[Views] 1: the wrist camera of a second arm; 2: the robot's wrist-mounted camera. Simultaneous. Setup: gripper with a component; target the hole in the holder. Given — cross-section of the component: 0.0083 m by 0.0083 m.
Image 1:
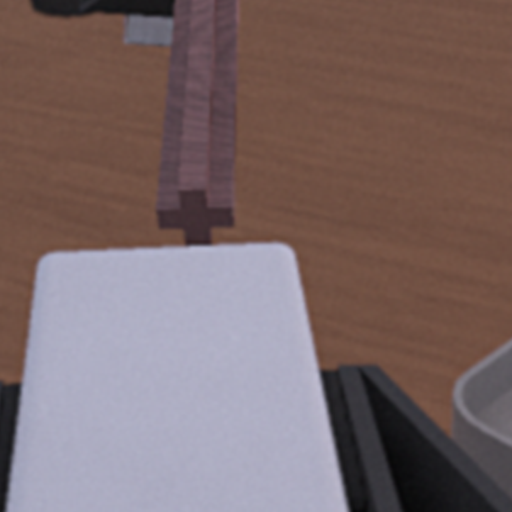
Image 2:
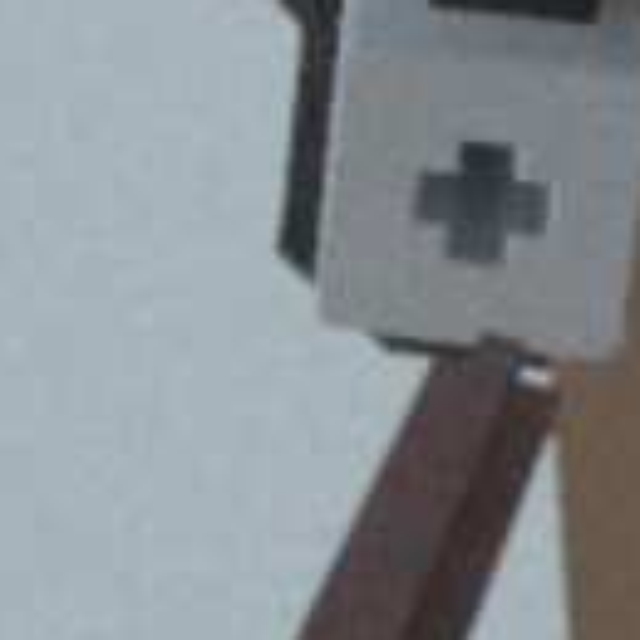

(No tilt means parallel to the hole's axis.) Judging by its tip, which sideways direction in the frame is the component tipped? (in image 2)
Right

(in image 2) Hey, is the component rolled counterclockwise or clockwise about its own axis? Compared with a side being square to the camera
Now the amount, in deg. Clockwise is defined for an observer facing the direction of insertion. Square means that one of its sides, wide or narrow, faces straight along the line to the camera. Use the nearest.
counterclockwise, 10 degrees

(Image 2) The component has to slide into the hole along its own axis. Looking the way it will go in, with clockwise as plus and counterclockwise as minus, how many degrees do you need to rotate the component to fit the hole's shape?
-3°

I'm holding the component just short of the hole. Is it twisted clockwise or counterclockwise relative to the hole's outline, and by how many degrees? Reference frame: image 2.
Clockwise, 3 degrees.

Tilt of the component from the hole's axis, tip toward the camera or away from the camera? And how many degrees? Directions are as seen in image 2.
toward, 3 degrees

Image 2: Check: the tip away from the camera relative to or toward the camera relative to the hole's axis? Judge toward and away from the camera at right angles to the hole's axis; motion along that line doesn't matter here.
away

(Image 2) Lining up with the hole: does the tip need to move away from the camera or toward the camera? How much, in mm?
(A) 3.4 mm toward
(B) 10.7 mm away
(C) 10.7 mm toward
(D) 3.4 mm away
A

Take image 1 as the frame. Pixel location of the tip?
(195, 218)

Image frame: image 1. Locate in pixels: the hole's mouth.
(170, 356)

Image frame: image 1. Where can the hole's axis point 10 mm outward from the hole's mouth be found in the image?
(167, 291)

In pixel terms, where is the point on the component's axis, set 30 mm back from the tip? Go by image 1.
(204, 49)

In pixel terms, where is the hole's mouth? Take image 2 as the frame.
(484, 204)

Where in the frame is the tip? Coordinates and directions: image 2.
(493, 391)

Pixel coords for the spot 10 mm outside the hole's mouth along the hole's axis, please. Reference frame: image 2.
(487, 258)

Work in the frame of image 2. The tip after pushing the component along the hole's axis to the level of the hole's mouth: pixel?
(484, 246)

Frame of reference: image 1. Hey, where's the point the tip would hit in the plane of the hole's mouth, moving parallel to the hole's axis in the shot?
(206, 358)

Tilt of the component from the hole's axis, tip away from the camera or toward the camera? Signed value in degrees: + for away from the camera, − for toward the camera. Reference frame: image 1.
13

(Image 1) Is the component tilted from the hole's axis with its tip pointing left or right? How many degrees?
left, 5 degrees

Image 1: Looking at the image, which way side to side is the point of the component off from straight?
Left
